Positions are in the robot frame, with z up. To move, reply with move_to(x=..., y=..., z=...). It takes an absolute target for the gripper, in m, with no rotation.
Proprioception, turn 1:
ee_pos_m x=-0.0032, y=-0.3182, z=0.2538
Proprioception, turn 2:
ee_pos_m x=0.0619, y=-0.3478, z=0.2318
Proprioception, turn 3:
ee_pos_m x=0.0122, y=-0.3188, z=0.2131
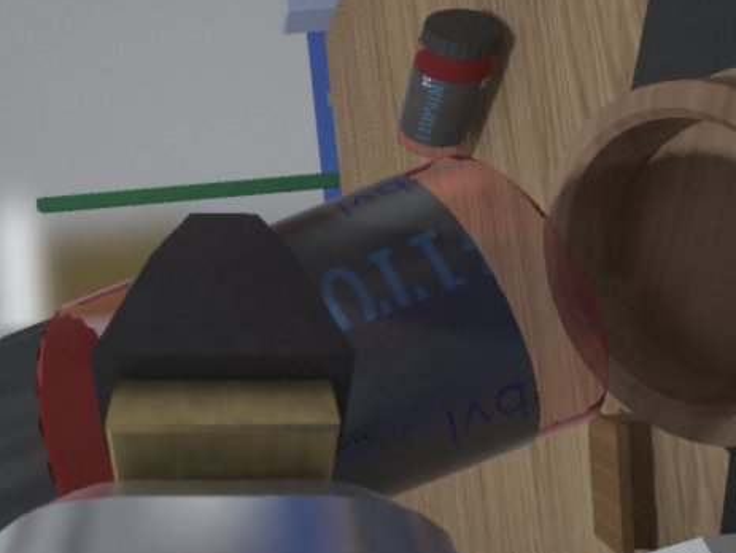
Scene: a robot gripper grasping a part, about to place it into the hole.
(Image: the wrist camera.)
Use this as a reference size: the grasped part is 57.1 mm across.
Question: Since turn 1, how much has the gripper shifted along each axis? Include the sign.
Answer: x=0.0154, y=-0.0006, z=-0.0407

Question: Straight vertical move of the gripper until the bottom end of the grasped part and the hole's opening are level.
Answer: move_to(x=0.0122, y=-0.3188, z=0.1810)
